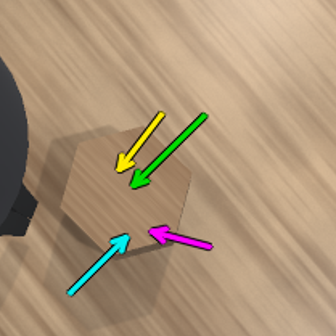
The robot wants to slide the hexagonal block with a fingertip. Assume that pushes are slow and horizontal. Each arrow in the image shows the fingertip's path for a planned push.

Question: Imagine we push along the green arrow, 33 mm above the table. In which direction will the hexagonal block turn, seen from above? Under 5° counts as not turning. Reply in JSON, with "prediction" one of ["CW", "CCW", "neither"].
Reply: {"prediction": "neither"}
